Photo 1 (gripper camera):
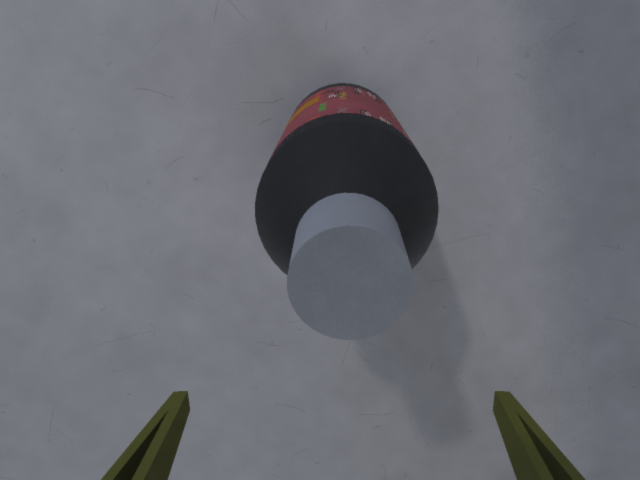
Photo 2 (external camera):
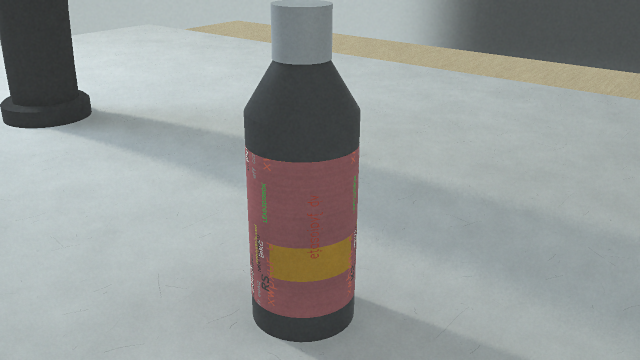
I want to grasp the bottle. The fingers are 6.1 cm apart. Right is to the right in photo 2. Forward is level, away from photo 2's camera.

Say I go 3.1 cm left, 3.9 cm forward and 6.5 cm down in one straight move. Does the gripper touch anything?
No
